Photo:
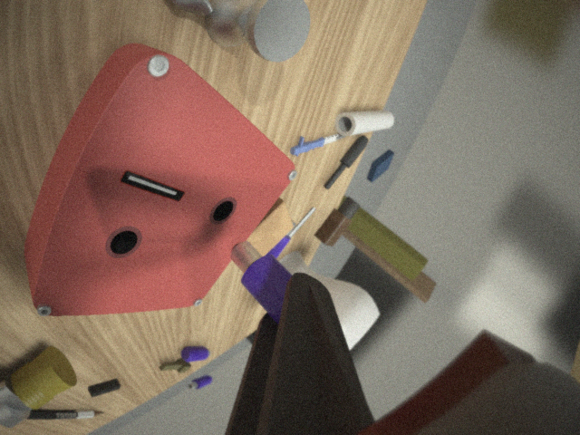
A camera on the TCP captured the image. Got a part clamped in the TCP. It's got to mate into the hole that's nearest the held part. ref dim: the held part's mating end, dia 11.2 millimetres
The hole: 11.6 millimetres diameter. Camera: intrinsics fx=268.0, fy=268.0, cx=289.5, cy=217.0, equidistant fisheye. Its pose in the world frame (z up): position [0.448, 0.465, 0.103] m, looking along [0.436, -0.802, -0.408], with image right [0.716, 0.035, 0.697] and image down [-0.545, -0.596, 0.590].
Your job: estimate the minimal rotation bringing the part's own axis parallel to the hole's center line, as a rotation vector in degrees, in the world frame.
[-2, 1, 0]
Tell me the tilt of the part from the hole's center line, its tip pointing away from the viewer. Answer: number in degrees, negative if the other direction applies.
-1
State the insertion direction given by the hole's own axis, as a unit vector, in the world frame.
[0.00, 0.00, -1.00]
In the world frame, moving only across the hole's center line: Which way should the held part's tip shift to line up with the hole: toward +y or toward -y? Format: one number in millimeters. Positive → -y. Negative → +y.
-6.3
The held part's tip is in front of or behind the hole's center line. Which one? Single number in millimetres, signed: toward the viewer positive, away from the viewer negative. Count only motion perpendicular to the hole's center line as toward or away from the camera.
-4.5
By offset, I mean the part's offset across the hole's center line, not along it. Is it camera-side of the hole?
No.
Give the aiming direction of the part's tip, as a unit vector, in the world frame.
[0.02, 0.03, -1.00]
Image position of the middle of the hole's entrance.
[223, 211]
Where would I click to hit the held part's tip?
[237, 248]
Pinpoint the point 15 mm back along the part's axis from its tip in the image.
[259, 271]
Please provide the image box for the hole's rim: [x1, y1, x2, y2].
[213, 200, 233, 221]
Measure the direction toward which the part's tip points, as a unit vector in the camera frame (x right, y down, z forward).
[-0.68, -0.62, 0.40]
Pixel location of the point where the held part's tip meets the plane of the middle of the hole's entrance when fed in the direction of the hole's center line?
[216, 225]
